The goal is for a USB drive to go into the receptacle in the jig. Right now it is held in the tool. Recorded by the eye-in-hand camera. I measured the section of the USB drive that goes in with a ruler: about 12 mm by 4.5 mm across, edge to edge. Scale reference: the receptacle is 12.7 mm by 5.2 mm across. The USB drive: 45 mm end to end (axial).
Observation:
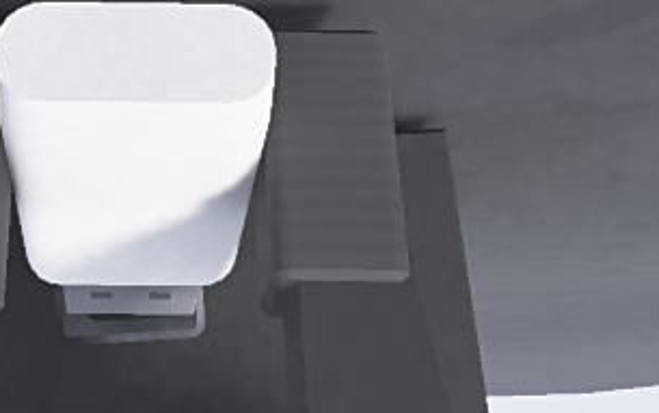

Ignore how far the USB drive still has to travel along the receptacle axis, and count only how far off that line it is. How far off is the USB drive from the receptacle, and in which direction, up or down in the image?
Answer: 1.2 mm up

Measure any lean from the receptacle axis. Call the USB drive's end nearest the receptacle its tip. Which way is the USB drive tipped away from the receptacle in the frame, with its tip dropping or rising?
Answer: dropping

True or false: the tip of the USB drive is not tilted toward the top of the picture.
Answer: True

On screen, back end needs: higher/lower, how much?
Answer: Lower, 10°

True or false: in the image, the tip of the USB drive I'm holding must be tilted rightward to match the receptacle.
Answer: True

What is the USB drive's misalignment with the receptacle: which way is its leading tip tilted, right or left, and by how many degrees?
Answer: Left, 5 degrees

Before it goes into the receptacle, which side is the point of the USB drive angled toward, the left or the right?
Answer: It's angled toward the left.

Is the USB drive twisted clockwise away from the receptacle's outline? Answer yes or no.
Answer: Yes

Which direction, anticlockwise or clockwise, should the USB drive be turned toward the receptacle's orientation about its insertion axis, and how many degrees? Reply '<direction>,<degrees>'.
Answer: anticlockwise,3
